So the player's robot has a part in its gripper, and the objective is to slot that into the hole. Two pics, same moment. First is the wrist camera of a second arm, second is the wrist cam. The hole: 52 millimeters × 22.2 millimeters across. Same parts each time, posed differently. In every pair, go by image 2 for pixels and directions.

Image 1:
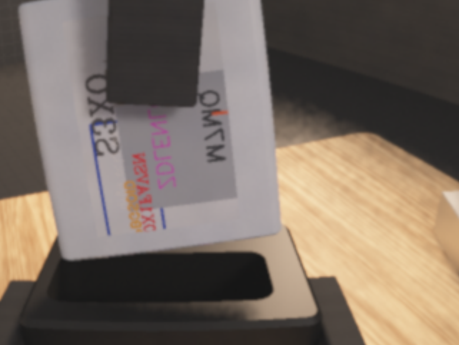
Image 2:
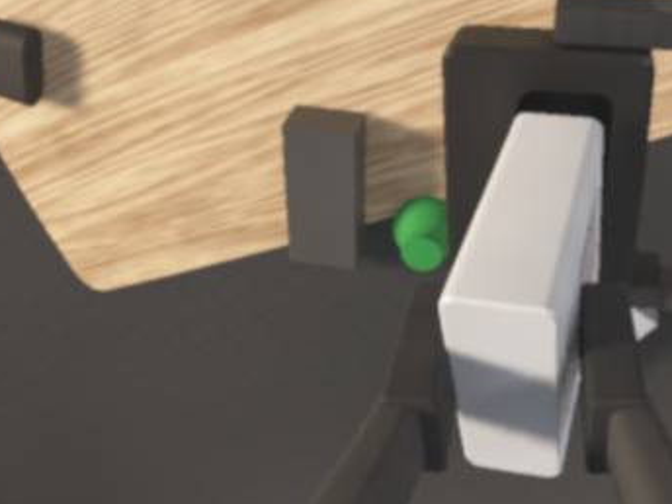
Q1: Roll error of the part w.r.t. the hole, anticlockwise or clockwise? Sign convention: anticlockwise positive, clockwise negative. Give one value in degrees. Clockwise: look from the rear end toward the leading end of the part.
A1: 2
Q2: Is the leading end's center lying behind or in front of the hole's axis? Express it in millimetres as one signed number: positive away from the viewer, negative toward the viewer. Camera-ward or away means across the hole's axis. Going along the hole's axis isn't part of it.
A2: -3.0

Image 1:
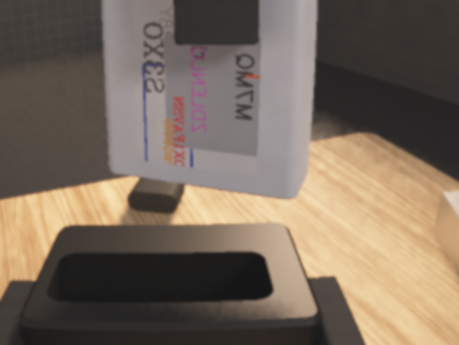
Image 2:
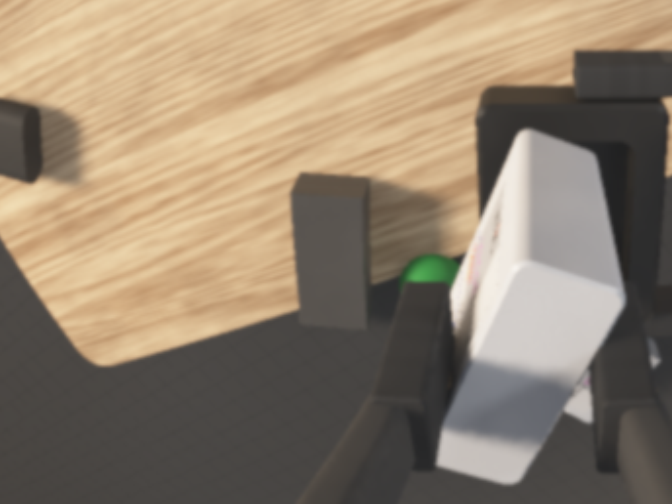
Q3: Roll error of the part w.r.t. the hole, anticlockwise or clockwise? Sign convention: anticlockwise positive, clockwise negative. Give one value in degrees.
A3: -22
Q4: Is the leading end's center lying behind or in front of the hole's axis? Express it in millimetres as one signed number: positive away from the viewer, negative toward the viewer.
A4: -12.6

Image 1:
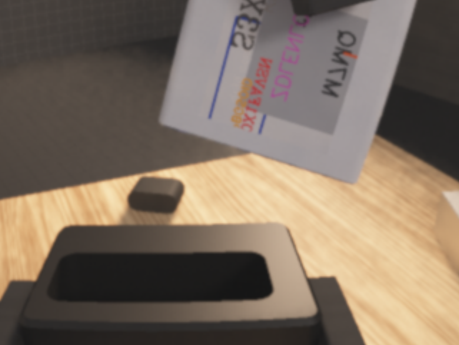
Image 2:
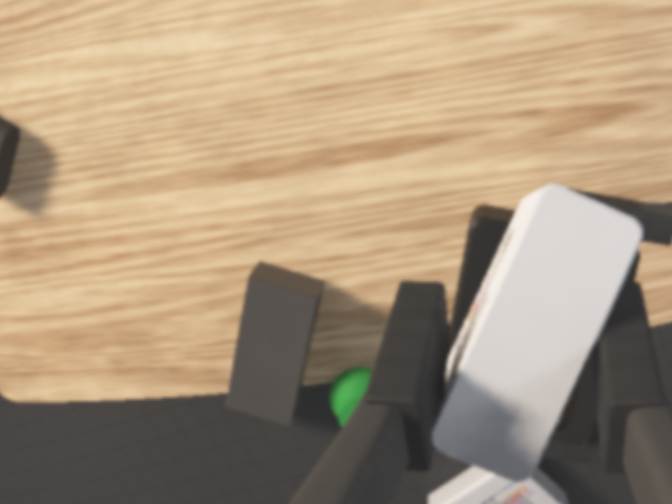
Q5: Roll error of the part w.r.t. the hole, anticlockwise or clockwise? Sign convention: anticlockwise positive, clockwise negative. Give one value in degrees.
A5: -14
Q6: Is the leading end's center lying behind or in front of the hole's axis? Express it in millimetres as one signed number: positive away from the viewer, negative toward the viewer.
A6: -27.1

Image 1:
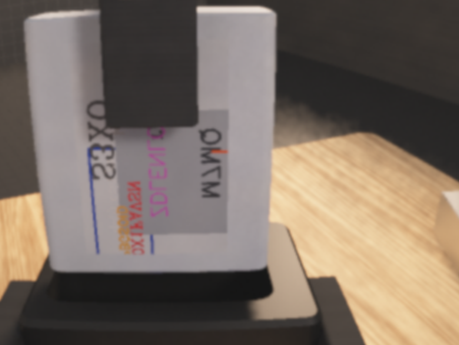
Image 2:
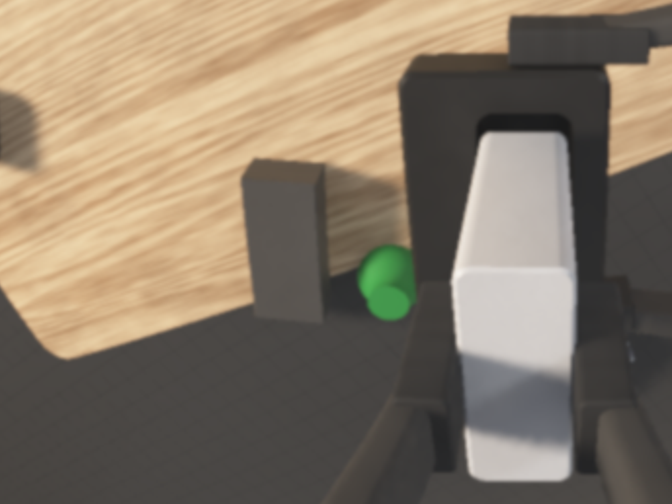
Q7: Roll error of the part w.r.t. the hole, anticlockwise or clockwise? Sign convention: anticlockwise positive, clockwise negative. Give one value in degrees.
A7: 0
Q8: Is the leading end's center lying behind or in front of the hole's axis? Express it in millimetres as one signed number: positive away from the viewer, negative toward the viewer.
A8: 0.0
